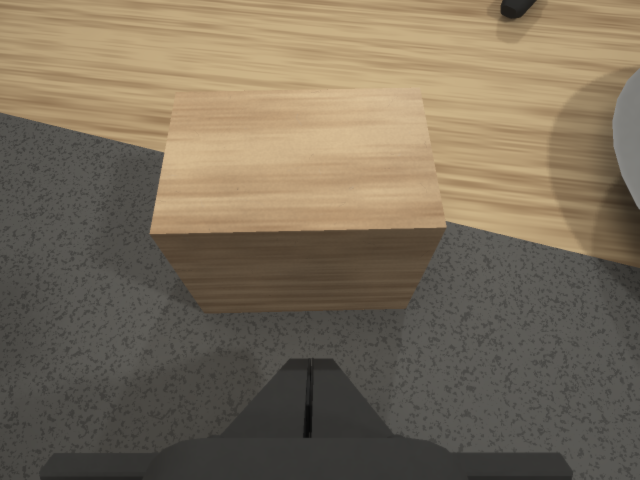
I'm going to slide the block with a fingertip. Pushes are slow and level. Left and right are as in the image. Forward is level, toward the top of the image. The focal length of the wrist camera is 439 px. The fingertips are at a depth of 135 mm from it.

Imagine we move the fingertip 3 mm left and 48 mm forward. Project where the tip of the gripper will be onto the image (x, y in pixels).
(305, 237)

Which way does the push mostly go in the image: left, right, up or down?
up

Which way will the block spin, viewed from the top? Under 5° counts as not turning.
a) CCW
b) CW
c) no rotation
c

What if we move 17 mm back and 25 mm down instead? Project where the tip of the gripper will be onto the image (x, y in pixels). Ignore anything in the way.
(312, 442)

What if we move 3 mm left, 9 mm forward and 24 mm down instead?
(305, 361)
